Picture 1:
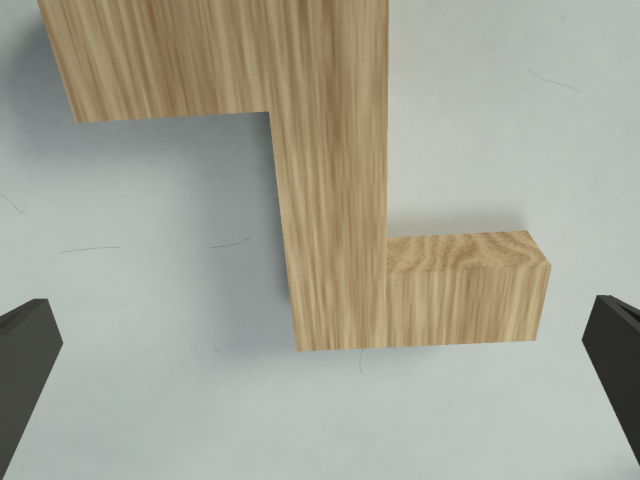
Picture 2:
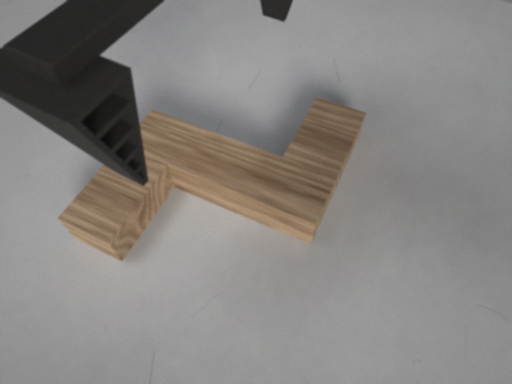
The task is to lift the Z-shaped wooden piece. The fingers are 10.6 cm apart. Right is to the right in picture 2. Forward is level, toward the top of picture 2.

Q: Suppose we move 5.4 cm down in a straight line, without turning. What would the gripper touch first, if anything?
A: Nothing
